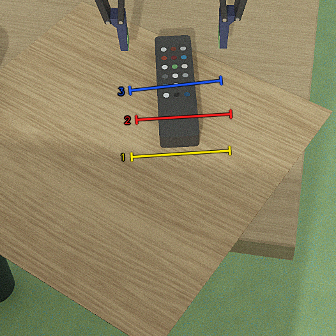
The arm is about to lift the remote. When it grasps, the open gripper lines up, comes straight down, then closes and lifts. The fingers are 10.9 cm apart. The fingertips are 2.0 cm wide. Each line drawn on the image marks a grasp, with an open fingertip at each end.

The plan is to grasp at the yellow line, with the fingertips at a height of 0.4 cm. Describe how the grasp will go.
The fingers miss it, and close on air.
